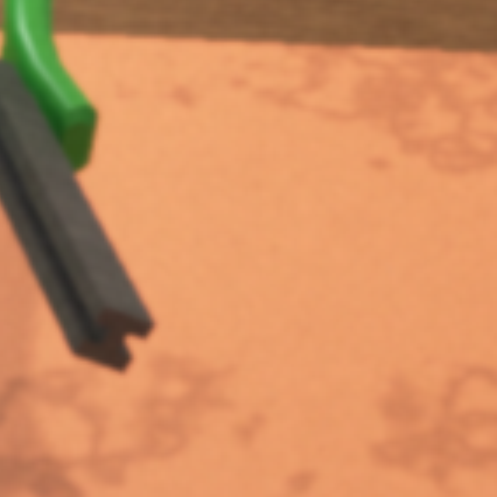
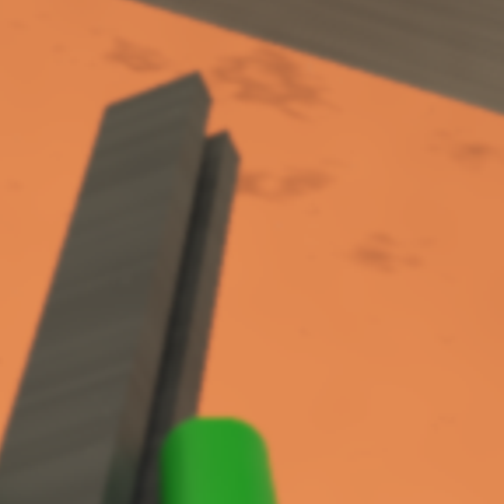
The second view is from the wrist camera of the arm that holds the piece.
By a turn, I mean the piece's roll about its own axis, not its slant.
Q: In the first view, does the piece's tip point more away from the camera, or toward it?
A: toward
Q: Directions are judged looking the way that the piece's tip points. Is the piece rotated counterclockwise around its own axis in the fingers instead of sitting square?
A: yes
